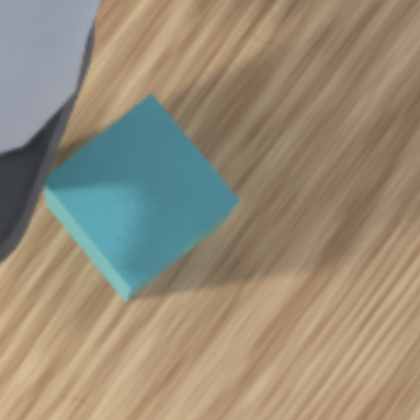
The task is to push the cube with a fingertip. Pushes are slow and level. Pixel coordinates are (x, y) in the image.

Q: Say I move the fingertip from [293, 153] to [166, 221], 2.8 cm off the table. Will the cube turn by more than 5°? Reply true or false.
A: true

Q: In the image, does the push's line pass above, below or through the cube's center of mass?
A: Below it

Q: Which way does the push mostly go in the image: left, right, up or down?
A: left
